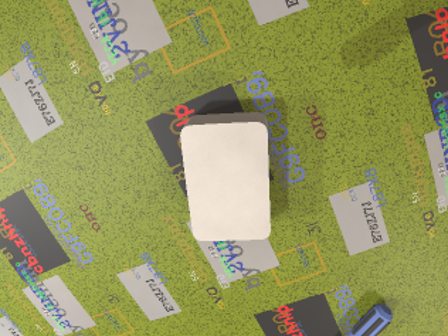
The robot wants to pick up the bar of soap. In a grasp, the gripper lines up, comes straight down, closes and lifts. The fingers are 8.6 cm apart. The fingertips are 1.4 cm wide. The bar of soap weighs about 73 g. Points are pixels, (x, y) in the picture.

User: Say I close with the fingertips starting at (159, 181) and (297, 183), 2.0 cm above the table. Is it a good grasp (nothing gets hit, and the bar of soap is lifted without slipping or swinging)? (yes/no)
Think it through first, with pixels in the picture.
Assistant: Way in: clear.
The fingers overlap it by 0.4 cm from their tips.
Width at the pads: 5.1 cm
Once gripped, the pads press on it head-on.
Weight: about 73 g
Center of mass: (228, 178), 0.1 cm horizontally from the middle of where it's gripped
The pads can hold that.
Answer: yes
